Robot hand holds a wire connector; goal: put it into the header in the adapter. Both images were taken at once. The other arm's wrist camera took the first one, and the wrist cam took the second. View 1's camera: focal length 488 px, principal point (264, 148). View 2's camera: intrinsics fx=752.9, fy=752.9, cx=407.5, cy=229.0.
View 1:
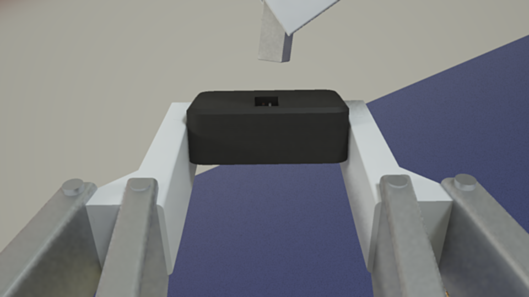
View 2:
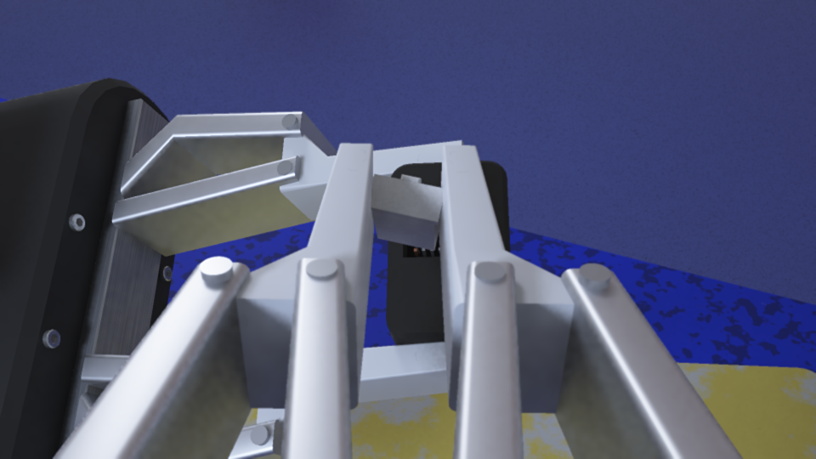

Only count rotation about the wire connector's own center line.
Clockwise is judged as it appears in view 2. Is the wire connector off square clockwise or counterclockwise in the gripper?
clockwise
